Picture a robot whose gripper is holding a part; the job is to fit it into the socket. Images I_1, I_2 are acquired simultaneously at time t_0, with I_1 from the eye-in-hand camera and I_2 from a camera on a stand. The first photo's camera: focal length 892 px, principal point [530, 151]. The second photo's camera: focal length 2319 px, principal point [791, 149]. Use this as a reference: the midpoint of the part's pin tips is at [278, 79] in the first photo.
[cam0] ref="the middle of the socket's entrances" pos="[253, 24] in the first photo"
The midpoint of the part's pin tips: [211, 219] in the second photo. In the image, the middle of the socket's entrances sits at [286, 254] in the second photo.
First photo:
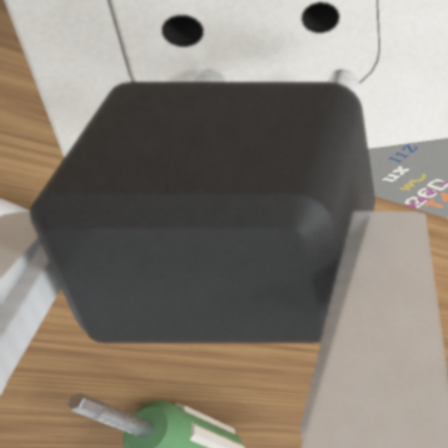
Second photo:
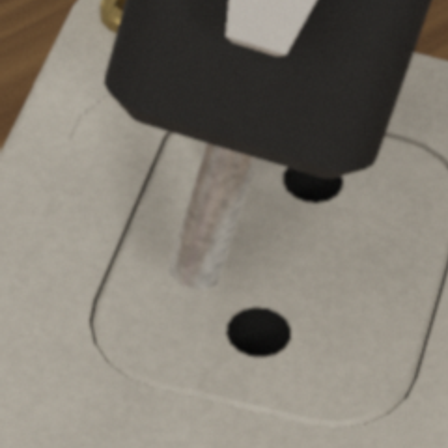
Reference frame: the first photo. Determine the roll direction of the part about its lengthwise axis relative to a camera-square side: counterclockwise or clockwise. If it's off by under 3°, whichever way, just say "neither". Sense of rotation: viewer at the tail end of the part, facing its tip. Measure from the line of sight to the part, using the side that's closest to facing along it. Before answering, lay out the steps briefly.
Across its tip, its midline runs from [198, 79] to [358, 79]
Square to the camera, that would run from [199, 47] to [353, 110]
So it's rolled about 28° counterclockwise
Answer: Counterclockwise
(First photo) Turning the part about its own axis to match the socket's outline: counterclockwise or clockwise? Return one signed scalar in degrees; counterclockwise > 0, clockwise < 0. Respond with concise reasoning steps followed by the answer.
Across its tip, its midline runs from [198, 79] to [358, 79]
Matched to the socket, that would run from [197, 75] to [359, 84]
So it's rolled about 4° counterclockwise
Answer: -4
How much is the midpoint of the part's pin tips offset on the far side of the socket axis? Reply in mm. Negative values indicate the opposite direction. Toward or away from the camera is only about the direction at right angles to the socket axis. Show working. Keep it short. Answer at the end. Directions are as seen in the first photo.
The first photo: tip at [278, 79], socket at [253, 24]
The second photo: tip at [211, 219], socket at [286, 254]
Let g be the gap along the axis, d the offset away from the first photo's camera, and s the offset to the right in the first photo
s ≈ 2.5 mm
In the first photo it looks 8.2 mm out along the axis: 0.57 g + 0.82 d - 0.01 s = 8.2
In the second photo it looks -6.9 mm across the axis (right is positive): -0.99 d - 0.17 s = -6.9
Solving: g = 5.0 mm, d = 6.5 mm
Answer: 6.5
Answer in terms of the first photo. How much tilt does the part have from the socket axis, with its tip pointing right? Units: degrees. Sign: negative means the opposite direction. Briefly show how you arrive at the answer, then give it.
Tip at [278, 79]
30 mm back along its center line: [221, 216]
If it were straight, that would be at [299, 231]
The difference has a component of 75.8 px left
At about 8.73 px/mm, that's 75.8 / 8.73 = 8.7 mm
Its tail end leans asin(8.7 / 30) = 17° that way, so its tip points right
Answer: 17
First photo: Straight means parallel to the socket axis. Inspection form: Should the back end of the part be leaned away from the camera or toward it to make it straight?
The back end should be leaned 6° away from the camera.
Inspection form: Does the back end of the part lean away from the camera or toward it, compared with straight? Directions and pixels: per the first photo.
The back end leans 6° toward the camera.
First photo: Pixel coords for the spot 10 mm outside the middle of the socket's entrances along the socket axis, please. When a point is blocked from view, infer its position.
[258, 66]
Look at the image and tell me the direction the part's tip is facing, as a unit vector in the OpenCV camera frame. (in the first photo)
[0.00, -0.60, 0.80]
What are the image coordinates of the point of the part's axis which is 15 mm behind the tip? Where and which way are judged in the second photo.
[255, 79]
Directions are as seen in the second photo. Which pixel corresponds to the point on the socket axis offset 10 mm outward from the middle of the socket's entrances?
[297, 181]
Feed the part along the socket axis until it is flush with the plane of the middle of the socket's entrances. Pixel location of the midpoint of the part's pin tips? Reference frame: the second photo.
[207, 255]
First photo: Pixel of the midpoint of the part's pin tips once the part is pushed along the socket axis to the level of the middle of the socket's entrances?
[275, 59]
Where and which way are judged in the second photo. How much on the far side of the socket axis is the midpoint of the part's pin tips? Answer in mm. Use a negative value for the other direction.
-1.2
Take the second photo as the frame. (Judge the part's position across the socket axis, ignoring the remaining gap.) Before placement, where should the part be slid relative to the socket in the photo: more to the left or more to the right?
It should be slid more to the right.
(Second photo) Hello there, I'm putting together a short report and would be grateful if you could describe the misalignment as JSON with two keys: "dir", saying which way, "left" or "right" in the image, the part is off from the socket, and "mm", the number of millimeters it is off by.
{"dir": "left", "mm": 6.9}
